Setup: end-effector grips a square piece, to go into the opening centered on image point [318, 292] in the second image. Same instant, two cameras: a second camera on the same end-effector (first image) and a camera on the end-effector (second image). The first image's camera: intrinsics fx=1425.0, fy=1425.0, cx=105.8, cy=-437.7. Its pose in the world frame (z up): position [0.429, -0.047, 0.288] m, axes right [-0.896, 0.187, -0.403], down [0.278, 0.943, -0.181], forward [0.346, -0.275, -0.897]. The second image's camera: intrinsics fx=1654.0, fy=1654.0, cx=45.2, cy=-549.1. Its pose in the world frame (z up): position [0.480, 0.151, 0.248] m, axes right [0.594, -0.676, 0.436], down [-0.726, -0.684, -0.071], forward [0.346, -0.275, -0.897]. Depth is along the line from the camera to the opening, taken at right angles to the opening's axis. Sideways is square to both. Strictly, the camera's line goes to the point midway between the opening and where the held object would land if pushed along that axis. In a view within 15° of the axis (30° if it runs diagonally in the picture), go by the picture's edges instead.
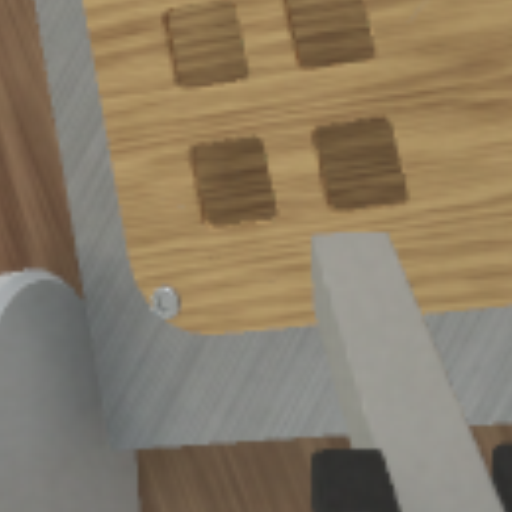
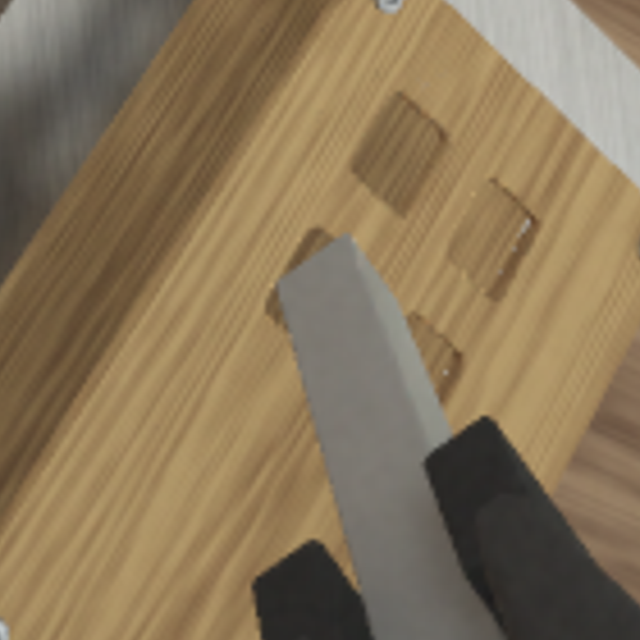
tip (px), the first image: (351, 272)
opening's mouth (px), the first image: (359, 166)
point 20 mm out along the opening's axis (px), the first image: (325, 193)
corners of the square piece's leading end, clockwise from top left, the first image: (310, 234), (389, 231), (392, 310), (313, 313)
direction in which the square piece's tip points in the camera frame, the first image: [0.00, 0.00, 1.00]
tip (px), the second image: (336, 294)
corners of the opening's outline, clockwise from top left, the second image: (313, 223), (373, 275), (323, 362), (261, 310)
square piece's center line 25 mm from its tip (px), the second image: (377, 412)
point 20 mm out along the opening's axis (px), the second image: (413, 355)
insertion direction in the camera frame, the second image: [-0.44, 0.07, 0.90]
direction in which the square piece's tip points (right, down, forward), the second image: [0.00, 0.00, 1.00]
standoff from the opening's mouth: 16.3 mm
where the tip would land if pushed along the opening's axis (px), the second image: (263, 247)
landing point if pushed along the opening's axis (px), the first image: (377, 244)
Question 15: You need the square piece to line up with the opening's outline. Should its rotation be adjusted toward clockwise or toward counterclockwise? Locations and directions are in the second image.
It should be adjusted toward counterclockwise.
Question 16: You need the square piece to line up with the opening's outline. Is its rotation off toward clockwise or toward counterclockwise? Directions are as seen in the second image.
It's off toward clockwise.
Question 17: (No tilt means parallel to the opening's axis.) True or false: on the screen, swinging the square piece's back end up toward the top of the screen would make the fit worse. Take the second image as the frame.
False
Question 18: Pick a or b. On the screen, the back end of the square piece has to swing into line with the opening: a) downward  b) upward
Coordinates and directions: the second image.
b
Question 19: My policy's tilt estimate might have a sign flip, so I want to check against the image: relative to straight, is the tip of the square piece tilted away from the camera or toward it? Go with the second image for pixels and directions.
The tip is tilted away from the camera.
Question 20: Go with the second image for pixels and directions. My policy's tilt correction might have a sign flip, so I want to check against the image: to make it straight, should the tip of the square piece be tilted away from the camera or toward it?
The tip should be tilted toward the camera.
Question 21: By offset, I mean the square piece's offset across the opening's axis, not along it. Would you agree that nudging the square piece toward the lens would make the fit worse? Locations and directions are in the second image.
Yes
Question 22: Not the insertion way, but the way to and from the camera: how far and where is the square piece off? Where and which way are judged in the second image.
11.3 mm too close to the camera
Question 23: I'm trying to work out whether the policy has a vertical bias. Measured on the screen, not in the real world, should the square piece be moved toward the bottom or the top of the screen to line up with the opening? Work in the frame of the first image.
Top
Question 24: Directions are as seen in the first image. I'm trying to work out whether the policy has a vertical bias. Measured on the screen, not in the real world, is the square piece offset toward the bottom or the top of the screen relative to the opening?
Bottom
